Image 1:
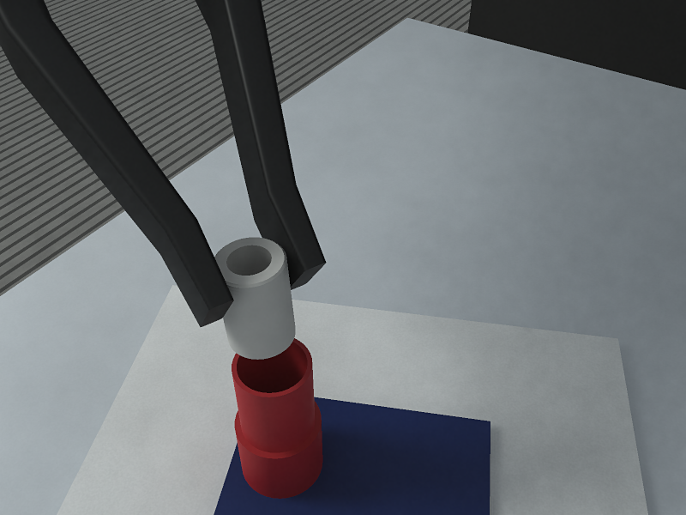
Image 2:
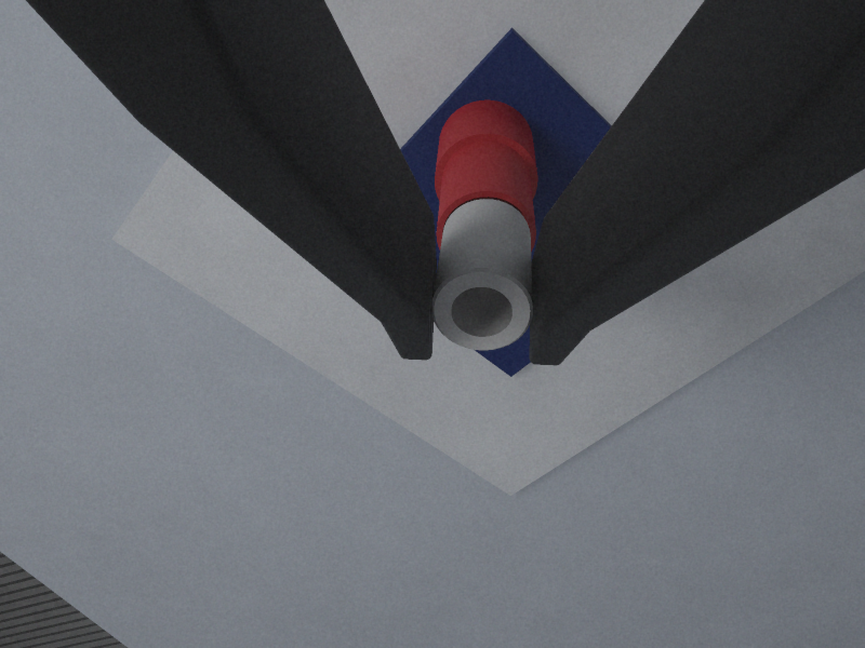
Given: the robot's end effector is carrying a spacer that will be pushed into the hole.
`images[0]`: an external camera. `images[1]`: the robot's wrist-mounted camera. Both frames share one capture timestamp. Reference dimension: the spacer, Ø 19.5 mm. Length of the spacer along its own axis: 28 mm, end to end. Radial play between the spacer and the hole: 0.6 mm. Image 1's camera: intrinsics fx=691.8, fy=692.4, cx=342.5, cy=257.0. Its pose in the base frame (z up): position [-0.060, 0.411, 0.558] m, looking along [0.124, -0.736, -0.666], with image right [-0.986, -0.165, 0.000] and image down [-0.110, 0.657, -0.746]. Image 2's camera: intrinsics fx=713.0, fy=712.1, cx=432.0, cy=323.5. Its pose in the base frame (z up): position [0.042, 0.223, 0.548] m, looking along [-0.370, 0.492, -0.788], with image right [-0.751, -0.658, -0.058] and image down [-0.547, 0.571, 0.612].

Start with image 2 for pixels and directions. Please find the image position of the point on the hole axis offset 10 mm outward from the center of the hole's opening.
(486, 258)
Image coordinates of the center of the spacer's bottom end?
(486, 238)
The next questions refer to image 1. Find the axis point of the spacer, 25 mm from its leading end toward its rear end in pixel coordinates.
(250, 269)
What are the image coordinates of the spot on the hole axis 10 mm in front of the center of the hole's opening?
(269, 341)
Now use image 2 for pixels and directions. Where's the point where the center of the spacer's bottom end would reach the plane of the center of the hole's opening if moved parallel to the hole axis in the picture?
(486, 218)
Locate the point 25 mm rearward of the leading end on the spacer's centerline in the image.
(482, 302)
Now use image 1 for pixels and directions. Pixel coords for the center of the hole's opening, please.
(272, 364)
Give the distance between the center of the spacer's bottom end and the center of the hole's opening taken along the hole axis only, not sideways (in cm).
0.91 cm
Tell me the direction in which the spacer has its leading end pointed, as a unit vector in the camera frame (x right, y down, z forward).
[0.04, 0.74, 0.67]
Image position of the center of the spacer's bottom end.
(261, 333)
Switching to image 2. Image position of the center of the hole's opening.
(486, 235)
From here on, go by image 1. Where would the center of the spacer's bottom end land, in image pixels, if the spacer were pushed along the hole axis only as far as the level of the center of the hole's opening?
(264, 353)
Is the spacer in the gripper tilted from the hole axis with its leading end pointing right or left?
Right
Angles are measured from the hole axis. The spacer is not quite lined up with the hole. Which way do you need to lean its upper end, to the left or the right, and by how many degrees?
To the right, 2°
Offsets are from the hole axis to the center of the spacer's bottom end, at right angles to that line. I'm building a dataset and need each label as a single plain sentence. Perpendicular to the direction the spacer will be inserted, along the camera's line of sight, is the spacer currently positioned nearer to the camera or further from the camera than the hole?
It is positioned further from the camera.
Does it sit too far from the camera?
Yes.
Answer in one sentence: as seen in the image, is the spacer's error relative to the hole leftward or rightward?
Its error is leftward.
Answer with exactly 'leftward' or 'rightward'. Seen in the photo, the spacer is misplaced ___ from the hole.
leftward
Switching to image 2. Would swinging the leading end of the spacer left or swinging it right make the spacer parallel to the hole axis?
Left
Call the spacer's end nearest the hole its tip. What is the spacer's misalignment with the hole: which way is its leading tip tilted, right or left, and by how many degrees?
Right, 2 degrees
